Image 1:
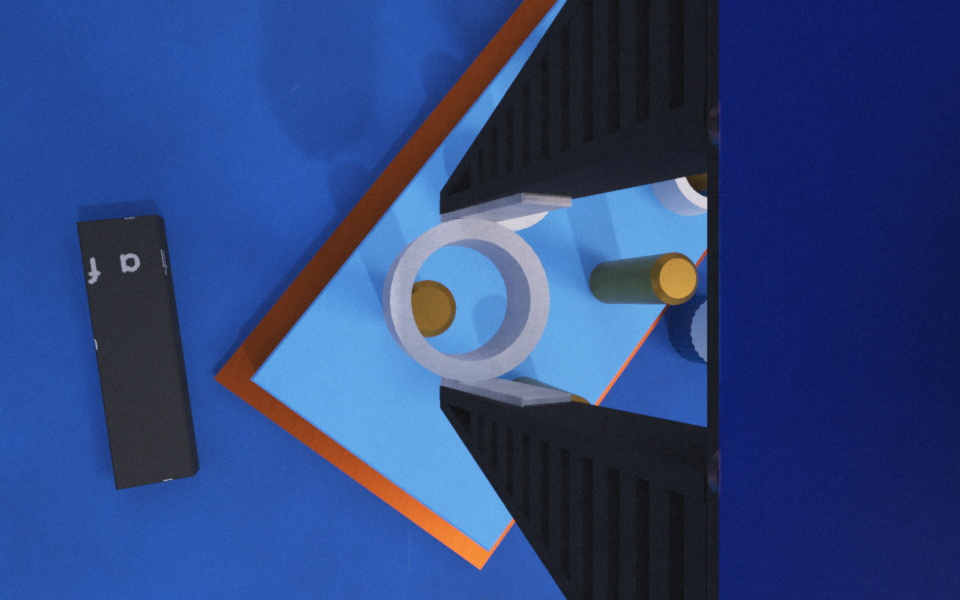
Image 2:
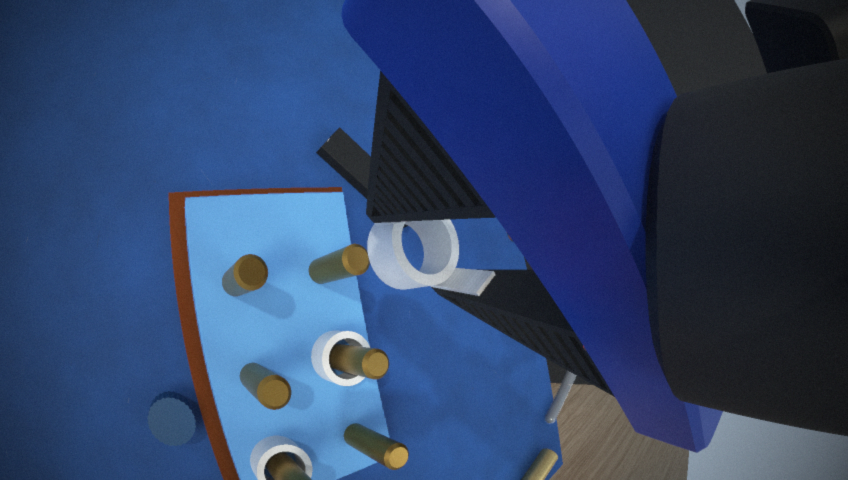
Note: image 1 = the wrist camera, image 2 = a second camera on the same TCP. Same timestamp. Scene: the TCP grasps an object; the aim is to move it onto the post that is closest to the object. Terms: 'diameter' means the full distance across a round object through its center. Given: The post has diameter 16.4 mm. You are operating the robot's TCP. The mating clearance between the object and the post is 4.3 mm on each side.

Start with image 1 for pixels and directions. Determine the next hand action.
It's lined up and straight, so slide it straight on.
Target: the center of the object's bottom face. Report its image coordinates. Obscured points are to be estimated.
[454, 299]
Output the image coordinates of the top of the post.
[429, 308]
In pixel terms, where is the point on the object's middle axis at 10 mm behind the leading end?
[463, 299]
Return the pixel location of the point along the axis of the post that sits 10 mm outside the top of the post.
[434, 309]
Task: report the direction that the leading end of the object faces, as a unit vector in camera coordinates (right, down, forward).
[-0.23, 0.00, 0.97]
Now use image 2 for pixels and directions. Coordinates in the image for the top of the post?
[358, 258]
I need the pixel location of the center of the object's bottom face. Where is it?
[400, 250]
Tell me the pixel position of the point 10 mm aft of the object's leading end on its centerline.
[414, 246]
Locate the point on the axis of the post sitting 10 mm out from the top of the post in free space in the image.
[367, 255]
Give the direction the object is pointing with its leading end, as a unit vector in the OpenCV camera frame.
[-0.61, 0.18, 0.77]
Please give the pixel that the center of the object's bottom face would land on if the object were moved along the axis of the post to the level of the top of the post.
[361, 262]
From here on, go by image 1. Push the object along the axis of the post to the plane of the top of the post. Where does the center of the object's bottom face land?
[430, 299]
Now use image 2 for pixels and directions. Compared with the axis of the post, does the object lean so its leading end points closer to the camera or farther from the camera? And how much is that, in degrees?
0°
